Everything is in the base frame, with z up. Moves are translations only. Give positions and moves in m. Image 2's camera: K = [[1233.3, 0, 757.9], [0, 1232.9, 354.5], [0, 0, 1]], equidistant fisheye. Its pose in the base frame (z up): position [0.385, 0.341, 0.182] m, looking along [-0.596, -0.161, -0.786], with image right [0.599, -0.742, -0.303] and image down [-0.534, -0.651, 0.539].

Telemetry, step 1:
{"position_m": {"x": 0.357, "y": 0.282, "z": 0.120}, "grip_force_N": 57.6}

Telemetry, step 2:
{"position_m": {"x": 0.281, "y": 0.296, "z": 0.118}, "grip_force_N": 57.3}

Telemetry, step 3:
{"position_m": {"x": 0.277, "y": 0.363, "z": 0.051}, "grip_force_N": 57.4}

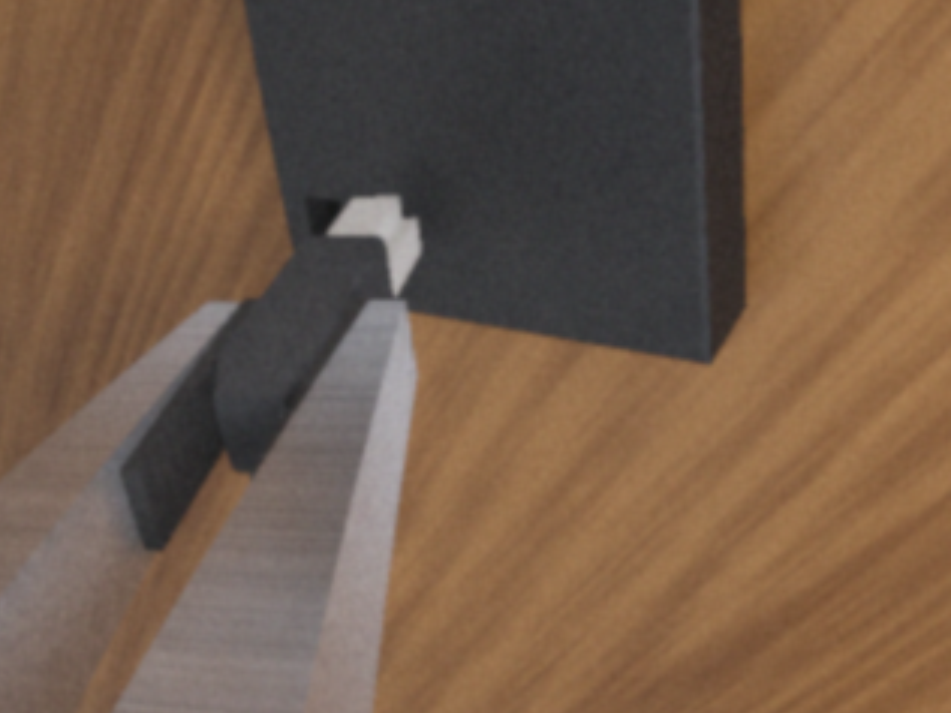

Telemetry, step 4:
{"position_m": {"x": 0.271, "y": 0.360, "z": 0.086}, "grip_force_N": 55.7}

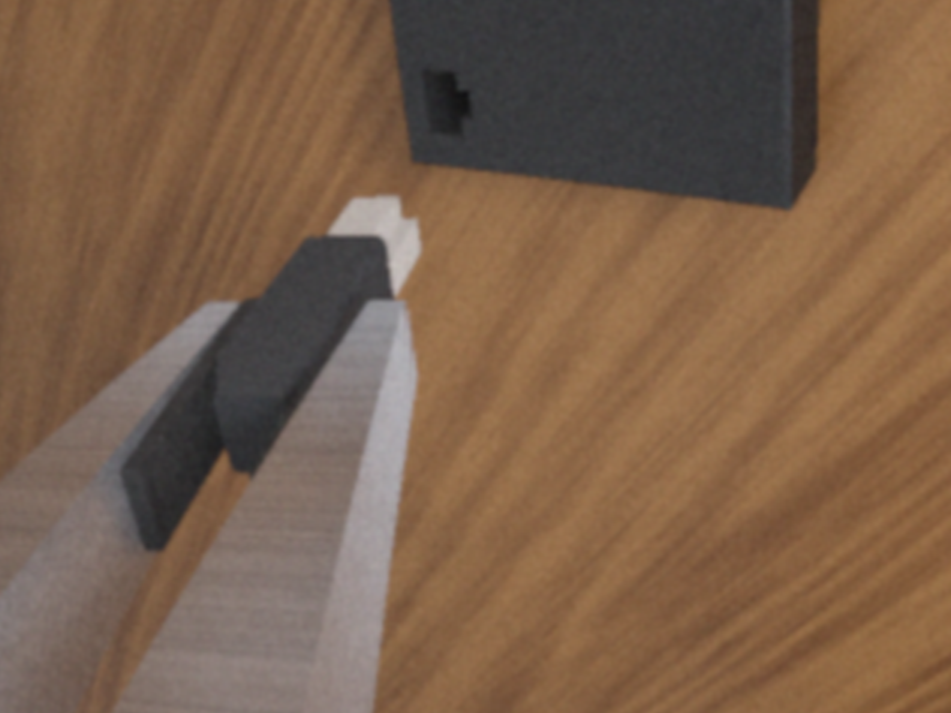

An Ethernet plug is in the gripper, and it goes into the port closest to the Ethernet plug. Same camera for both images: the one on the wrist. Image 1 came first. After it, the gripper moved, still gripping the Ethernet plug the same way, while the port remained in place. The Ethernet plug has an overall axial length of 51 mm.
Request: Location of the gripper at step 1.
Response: {"x": 0.357, "y": 0.282, "z": 0.120}

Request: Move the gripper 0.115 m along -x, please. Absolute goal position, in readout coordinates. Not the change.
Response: {"x": 0.156, "y": 0.360, "z": 0.086}
